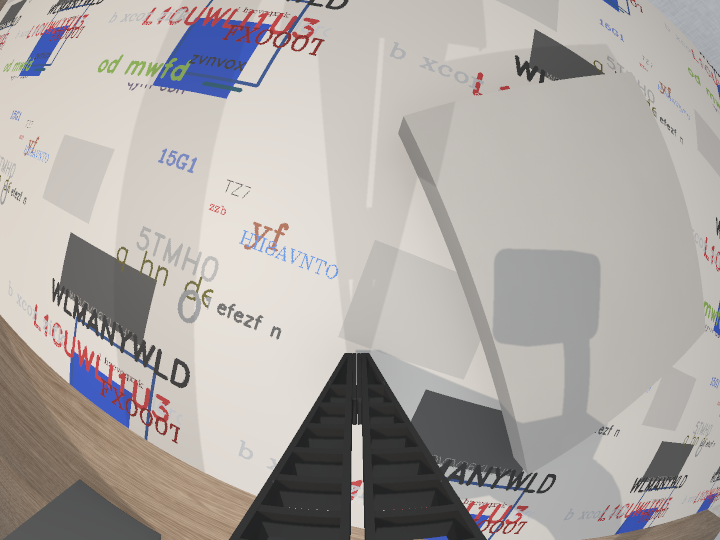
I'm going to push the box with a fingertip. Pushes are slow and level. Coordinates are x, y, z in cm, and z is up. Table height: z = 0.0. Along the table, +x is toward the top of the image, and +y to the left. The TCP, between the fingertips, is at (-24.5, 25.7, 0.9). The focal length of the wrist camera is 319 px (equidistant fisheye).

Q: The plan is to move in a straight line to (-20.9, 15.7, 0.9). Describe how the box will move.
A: It slides along with almost no turn.

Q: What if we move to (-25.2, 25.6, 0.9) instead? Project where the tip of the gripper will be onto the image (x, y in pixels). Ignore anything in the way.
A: (358, 378)
